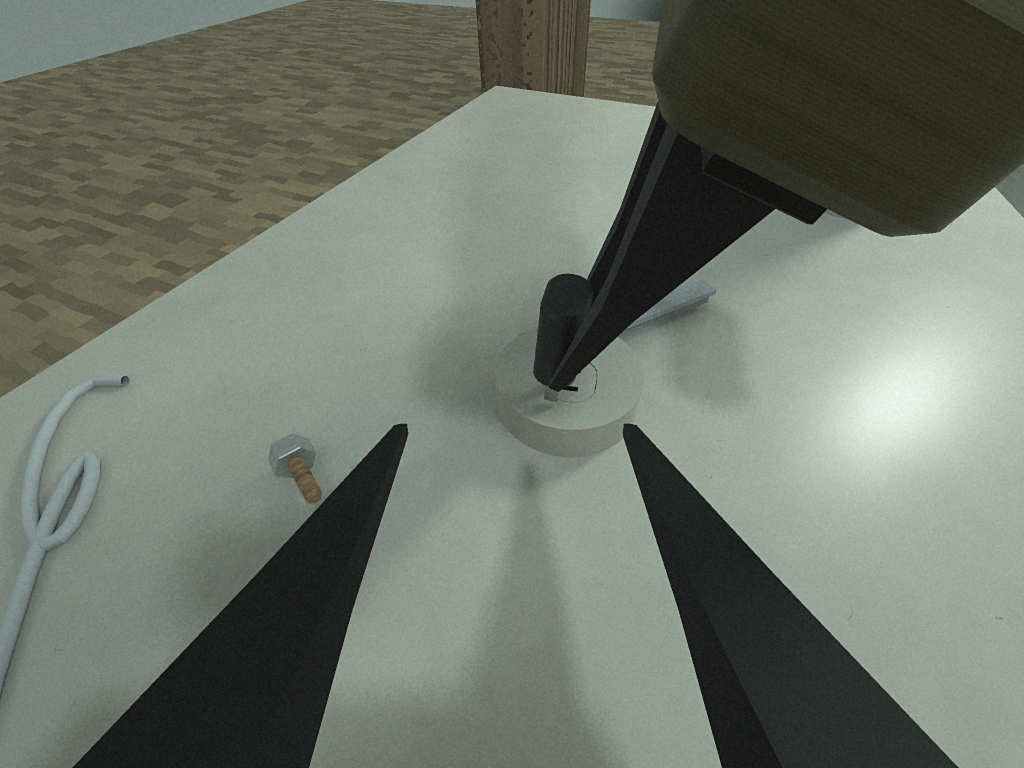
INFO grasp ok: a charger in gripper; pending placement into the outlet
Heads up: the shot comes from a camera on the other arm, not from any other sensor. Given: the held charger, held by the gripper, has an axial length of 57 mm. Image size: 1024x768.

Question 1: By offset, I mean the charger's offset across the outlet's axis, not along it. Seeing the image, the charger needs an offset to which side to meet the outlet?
The right
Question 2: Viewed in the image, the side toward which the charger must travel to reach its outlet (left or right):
Right
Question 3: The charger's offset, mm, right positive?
-9 mm
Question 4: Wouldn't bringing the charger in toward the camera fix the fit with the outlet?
No
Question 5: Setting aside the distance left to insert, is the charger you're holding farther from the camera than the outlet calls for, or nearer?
Nearer
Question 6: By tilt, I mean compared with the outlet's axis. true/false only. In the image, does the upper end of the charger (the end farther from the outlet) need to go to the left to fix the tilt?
true
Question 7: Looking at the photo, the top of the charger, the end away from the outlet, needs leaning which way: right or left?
left
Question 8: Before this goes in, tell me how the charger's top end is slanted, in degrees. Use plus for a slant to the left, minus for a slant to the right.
-4°
